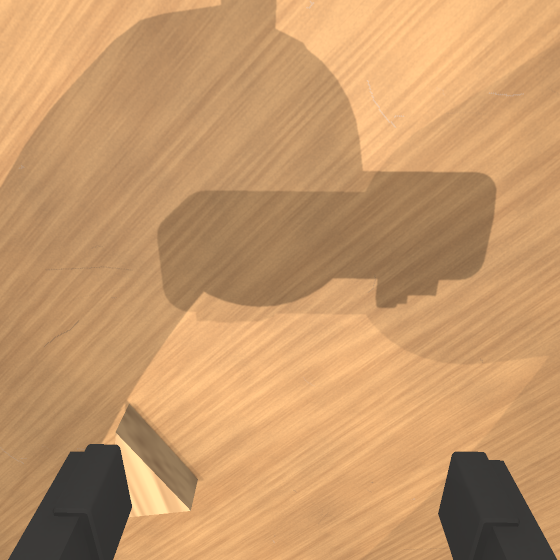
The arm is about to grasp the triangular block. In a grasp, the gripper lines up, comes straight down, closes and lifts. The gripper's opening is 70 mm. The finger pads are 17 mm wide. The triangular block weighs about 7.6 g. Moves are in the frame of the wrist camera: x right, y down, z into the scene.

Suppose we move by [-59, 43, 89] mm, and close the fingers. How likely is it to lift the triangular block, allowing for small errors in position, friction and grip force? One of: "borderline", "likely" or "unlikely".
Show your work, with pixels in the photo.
Open fingertips: [61, 484] and [226, 487]
Their height above the table: 11 mm
Way in: clear.
The fingers overlap it by 5 mm from their tips.
Width at the pads: 32 mm
Once gripped, the pads press on it about 5° from head-on.
Weight: about 7.6 g
Center of mass: [146, 473], 5 mm horizontally from the middle of where it's gripped
The pads can hold that.
Answer: likely
